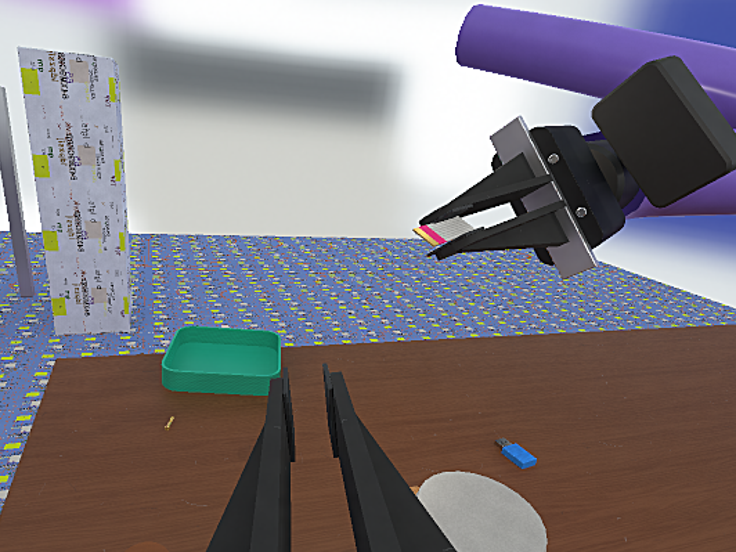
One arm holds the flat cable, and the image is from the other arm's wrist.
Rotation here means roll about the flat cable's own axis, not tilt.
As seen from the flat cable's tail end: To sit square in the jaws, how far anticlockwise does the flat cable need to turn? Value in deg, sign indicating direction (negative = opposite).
26.0
